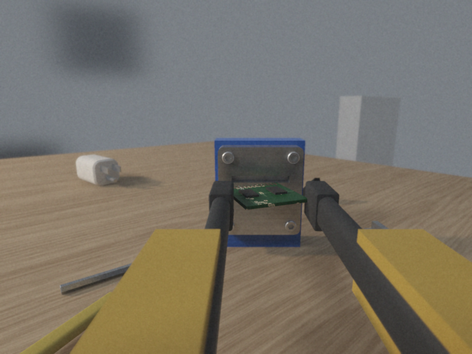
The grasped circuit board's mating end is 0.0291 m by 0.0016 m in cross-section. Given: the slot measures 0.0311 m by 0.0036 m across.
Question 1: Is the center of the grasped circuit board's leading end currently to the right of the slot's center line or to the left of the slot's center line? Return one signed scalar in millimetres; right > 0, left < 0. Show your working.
Leading end at [250, 186], slot at [260, 179]
Gap along the axis ≈ 9.6 mm
Pushed straight in, it lands at [250, 181]
Its miss has a component of 10.0 px left
Scale that way ≈ 1.86 px/mm
Offset = 10.0 / 1.86 = 5.4 mm
So: -5.4
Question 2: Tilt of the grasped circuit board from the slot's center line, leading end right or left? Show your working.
Leading end at [250, 186]
30 mm back along its center line: [278, 204]
If it were straight, that would be at [253, 205]
The difference has a component of 25.6 px right
At about 2.42 px/mm, that's 25.6 / 2.42 = 10.6 mm
Its rear end leans asin(10.6 / 30) = 21° that way, so its leading end points left
So: Left
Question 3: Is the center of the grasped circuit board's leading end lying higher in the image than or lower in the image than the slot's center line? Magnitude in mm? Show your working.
Leading end at [250, 186], slot at [260, 179]
Gap along the axis ≈ 9.6 mm
Pushed straight in, it lands at [250, 181]
Its miss has a component of 2.6 px toward the bottom of the picture
Scale that way ≈ 1.8 px/mm
Offset = 2.6 / 1.8 = 1.4 mm
So: 1.4 mm lower
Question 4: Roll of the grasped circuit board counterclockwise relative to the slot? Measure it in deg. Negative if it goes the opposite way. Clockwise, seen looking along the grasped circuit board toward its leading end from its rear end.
0
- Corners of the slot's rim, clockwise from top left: [231, 176], [289, 176], [289, 182], [231, 182]
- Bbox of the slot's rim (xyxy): [231, 176, 289, 182]
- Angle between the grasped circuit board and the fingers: 21°
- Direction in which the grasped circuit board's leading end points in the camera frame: [-0.35, -0.22, 0.91]
